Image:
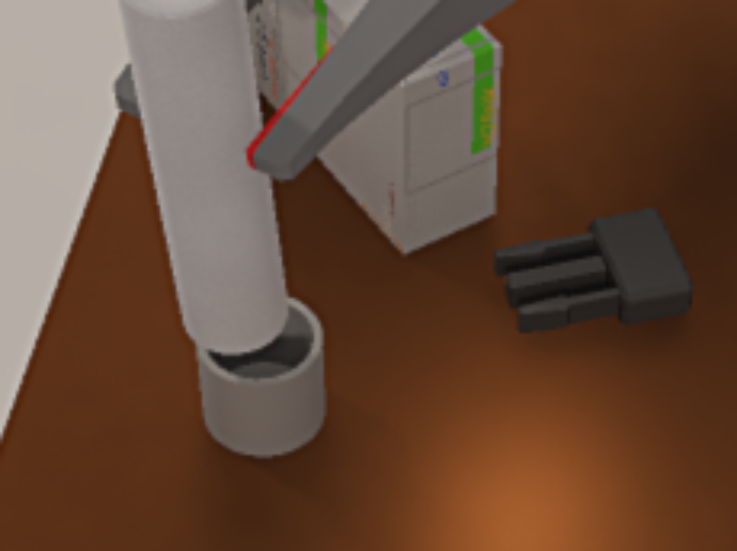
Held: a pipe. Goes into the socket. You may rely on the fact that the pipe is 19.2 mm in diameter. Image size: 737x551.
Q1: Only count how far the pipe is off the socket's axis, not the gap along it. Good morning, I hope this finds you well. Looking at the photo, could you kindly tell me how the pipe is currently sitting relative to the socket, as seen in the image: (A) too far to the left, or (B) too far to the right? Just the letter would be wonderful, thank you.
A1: A
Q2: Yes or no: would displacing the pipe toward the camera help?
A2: No
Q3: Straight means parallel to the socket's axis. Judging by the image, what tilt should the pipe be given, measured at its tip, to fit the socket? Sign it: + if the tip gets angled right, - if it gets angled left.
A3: -3.2°
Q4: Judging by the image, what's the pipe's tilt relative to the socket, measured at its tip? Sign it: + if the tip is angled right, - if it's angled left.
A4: 3.2°
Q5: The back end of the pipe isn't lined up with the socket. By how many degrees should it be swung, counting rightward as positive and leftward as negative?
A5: +3.2°
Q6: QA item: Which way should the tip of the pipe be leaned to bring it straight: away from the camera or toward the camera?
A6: The tip should be leaned 4.3° toward the camera.
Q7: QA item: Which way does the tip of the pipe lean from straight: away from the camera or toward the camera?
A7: The tip leans 4.3° away from the camera.
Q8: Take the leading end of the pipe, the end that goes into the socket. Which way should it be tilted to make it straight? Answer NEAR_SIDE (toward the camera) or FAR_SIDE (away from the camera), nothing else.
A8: NEAR_SIDE
